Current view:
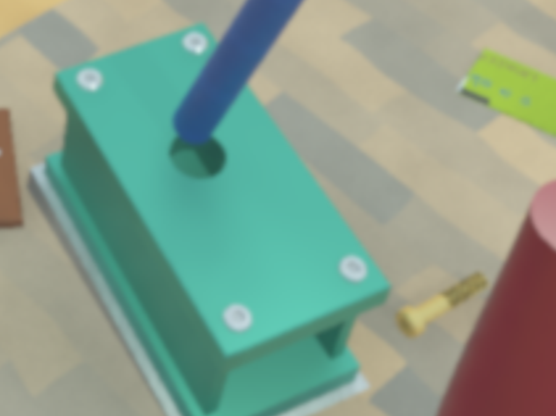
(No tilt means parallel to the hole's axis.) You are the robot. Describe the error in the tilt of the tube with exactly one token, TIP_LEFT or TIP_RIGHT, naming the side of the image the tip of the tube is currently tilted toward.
TIP_LEFT
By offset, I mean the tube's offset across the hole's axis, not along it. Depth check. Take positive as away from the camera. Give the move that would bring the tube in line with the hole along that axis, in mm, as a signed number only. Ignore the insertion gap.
-4
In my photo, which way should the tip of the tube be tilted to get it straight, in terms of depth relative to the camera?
Toward the camera
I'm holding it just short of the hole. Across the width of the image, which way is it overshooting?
To the left.
